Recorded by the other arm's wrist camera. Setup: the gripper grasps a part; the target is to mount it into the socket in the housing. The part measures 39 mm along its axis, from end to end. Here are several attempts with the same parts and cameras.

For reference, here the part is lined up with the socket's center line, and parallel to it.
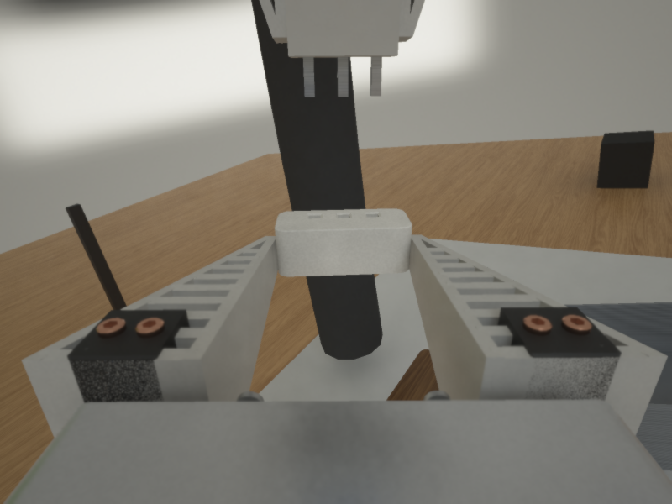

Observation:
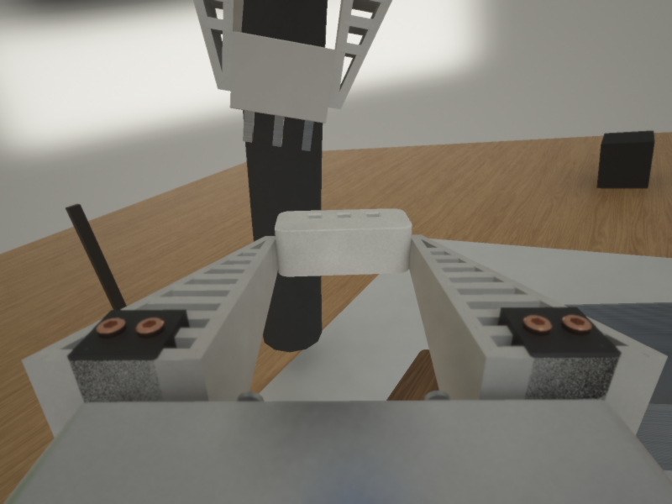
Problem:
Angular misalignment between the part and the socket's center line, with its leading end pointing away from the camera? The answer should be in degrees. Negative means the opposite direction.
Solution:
3
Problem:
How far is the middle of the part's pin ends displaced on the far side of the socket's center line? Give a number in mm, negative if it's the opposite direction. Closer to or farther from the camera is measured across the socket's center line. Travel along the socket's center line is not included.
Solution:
15.6
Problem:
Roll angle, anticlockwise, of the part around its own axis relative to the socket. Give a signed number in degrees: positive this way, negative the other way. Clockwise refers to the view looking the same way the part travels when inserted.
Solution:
0
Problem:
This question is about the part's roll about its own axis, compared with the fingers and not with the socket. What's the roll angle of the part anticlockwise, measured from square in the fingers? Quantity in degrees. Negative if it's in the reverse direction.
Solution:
0
